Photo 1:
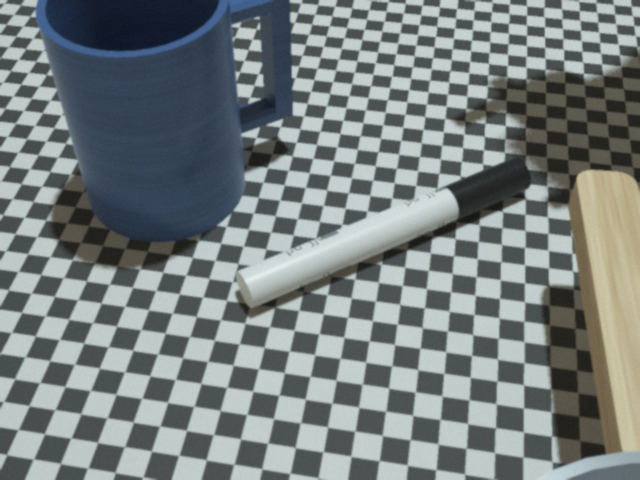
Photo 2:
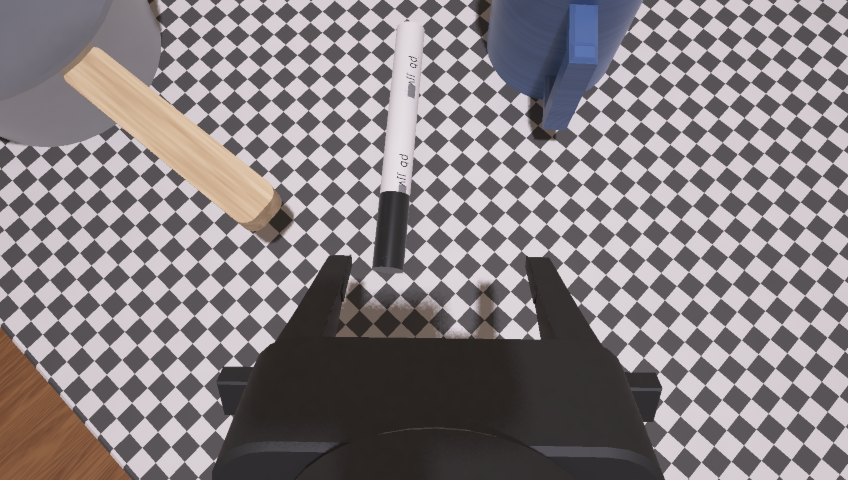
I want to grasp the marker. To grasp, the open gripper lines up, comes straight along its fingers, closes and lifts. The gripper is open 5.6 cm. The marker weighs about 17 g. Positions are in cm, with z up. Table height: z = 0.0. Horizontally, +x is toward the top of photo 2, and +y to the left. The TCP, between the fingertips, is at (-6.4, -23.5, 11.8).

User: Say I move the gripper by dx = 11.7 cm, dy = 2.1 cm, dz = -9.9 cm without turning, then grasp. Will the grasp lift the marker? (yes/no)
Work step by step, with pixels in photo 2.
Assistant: Open fingertips: (345, 87) and (450, 87)
Their height above the table: 1.9 cm
Way in: clear.
Between the pads: nothing. They close 0.3 cm to the side of it.
Answer: no
